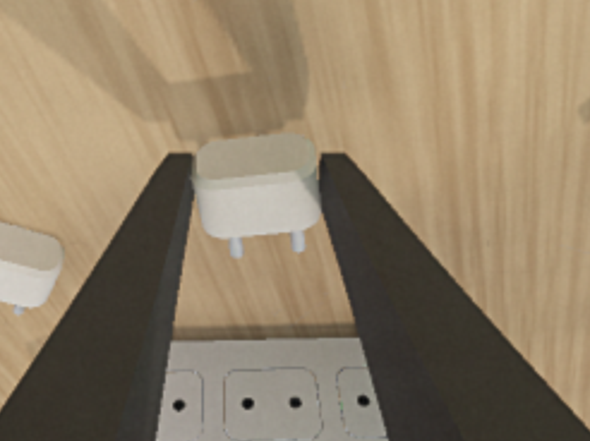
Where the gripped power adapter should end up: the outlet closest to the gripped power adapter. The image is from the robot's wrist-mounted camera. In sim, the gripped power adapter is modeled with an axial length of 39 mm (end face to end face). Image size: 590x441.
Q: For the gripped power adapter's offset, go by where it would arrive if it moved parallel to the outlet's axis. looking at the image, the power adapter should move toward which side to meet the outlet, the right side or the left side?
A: the right side

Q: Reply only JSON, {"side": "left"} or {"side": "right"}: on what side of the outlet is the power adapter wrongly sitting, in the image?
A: {"side": "left"}

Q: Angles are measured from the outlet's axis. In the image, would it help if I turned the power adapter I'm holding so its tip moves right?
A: No
